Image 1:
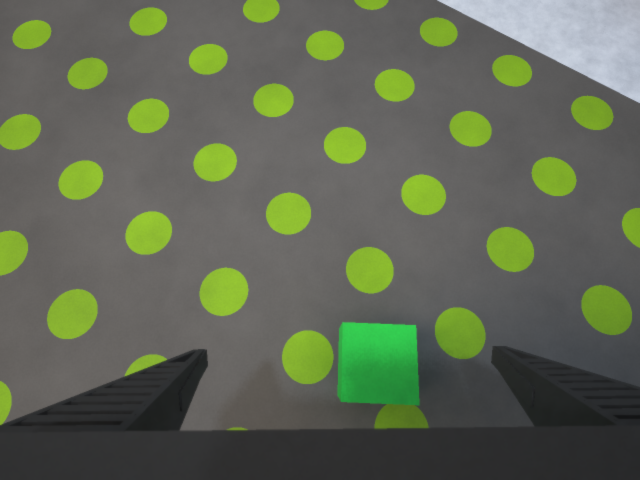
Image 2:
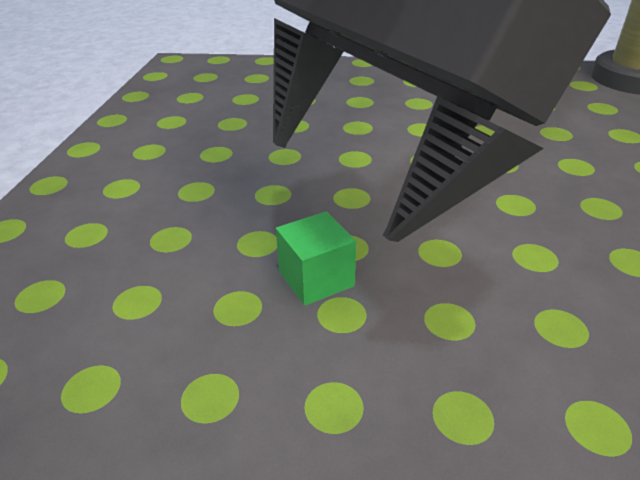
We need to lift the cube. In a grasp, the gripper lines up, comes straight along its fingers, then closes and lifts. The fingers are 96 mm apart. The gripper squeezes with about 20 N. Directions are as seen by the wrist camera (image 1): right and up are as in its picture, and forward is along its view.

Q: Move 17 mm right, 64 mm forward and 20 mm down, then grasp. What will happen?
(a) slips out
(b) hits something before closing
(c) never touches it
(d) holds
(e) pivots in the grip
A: d

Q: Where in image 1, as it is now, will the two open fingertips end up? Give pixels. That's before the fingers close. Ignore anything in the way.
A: [278, 356] and [466, 354]
